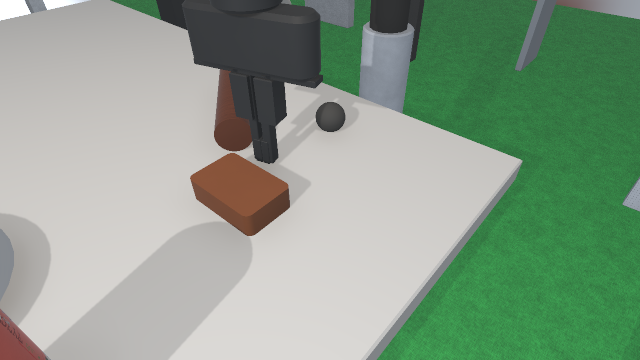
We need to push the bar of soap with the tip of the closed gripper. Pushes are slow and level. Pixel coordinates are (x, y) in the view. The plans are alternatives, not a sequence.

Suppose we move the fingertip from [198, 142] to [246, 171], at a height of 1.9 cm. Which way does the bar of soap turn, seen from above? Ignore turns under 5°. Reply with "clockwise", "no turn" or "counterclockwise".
clockwise

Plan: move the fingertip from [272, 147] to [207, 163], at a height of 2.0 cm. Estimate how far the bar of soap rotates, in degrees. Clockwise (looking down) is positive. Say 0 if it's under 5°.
-30

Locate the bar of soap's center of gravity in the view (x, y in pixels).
[240, 191]

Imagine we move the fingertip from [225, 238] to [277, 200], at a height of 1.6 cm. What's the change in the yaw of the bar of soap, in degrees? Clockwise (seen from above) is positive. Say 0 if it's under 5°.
-40

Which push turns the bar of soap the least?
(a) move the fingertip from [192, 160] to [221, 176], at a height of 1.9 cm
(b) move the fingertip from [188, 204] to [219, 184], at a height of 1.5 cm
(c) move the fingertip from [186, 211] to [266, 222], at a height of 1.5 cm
(a)

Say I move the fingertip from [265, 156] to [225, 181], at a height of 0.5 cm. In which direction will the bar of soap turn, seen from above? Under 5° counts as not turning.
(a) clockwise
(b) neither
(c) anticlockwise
c
